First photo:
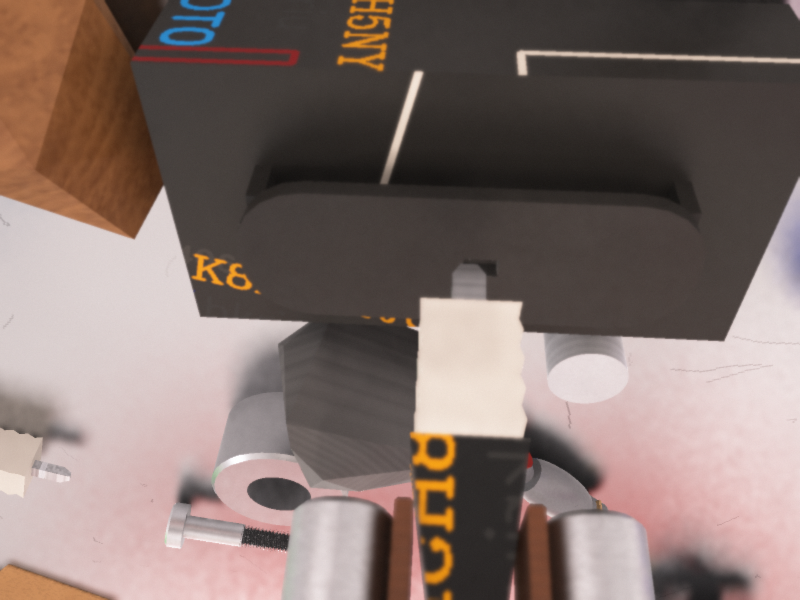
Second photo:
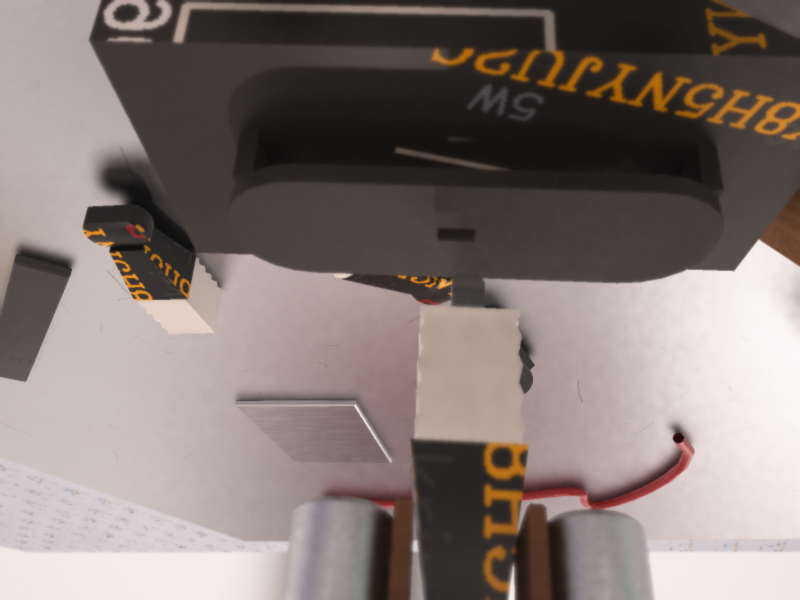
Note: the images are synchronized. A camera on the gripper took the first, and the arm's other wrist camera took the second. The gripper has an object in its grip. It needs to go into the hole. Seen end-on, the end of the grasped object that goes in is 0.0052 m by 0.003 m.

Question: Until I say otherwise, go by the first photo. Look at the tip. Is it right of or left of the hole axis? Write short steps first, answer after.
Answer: Tip at (468, 266), hole at (480, 268)
Gap along the axis ≈ 4.6 mm
Pushed straight in, it lands at (468, 247)
Its miss has a component of 11.5 px left
Scale that way ≈ 5.97 px/mm
Offset = 11.5 / 5.97 = 1.9 mm
=> left
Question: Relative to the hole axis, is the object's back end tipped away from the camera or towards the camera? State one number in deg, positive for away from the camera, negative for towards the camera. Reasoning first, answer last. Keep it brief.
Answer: Tip at (468, 266)
30 mm back along its center line: (467, 436)
If it were straight, that would be at (468, 419)
The difference has a component of 19.6 px away from the camera
At about 4.23 px/mm, that's 19.6 / 4.23 = 4.6 mm
Its back end leans asin(4.6 / 30) = 9° that way, so its tip points towards the camera
=> 9
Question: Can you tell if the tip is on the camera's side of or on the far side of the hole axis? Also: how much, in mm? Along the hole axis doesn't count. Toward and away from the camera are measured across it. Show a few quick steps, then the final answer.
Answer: The first photo: tip at (468, 266), hole at (480, 268)
The second photo: tip at (467, 274), hole at (456, 234)
Let g be the gap along the axis, d the offset away from the first photo's camera, and s the offset to the right in the first photo
s ≈ -1.9 mm
In the first photo it looks -0.3 mm out along the axis: 0.69 g + 0.73 d + 0.01 s = -0.3
In the second photo it looks 6.4 mm out along the axis: 0.85 g - 0.52 d + 0.02 s = 6.4
Solving: g = 4.6 mm, d = -4.8 mm
=> camera's side, 4.8 mm
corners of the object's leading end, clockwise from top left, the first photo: (460, 263), (477, 264), (476, 270), (460, 269)
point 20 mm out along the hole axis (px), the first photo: (481, 358)
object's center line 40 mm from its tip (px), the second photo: (465, 511)
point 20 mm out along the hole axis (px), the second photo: (453, 349)
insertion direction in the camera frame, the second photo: [0.05, -0.89, 0.44]
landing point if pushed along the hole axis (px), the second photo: (468, 249)
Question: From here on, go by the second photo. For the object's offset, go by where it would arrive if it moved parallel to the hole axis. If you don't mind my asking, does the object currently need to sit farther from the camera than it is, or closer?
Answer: closer
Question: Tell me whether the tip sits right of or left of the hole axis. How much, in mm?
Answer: right, 2.0 mm
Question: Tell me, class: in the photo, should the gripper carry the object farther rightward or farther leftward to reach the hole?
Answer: It should carry it farther leftward.
